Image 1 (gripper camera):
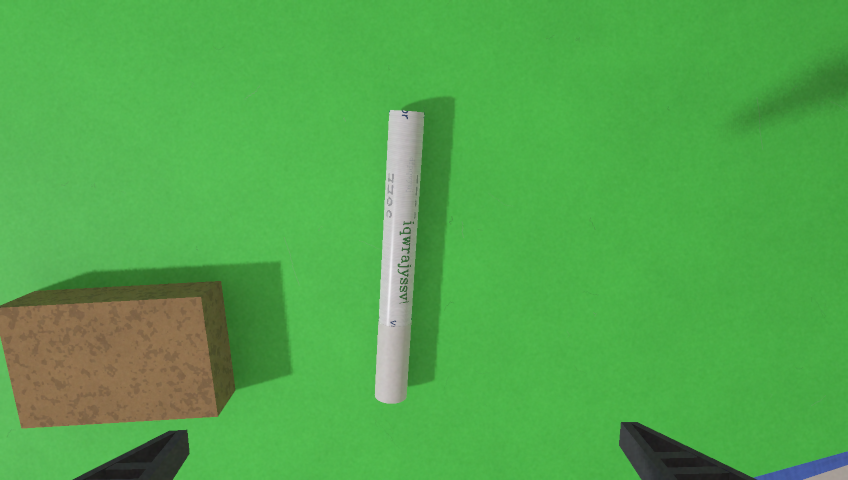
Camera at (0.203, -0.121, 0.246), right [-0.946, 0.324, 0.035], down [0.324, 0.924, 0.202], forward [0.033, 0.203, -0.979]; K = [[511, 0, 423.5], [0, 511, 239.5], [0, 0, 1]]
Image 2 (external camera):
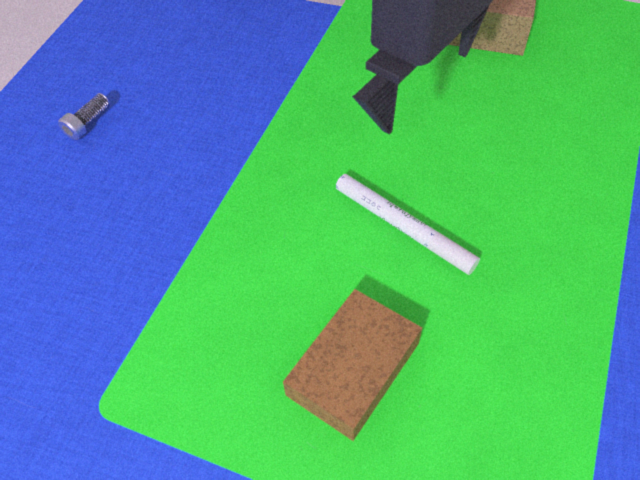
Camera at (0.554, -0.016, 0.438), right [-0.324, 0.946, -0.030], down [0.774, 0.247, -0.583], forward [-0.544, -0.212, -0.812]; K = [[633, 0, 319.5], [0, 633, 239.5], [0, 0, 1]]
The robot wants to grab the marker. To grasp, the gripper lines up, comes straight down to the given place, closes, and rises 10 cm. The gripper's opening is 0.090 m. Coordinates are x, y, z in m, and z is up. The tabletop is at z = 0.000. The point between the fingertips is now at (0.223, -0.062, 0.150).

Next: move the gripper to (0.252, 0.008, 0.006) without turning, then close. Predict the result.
The fingers miss it, and close on air.

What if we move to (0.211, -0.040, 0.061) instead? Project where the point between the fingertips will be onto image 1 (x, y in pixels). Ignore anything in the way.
(454, 343)

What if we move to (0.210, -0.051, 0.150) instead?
(482, 462)

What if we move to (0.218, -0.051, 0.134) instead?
(440, 431)

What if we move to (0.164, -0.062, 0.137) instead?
(648, 325)

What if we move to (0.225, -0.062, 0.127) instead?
(398, 388)

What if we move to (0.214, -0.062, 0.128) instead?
(440, 375)

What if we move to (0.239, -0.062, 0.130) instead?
(345, 410)

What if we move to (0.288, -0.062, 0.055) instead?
(251, 348)
